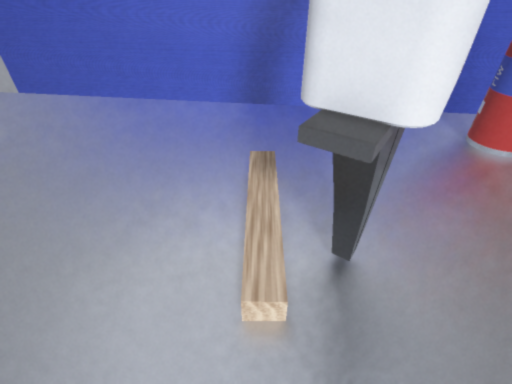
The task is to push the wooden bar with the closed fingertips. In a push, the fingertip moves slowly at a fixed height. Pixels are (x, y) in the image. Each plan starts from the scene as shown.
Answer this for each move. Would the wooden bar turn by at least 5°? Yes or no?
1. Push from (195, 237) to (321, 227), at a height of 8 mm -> Yes
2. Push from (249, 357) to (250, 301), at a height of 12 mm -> No
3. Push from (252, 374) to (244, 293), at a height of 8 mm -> No
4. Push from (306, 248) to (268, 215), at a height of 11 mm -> Yes
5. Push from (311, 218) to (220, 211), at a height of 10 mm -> Yes
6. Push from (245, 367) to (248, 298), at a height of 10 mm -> No
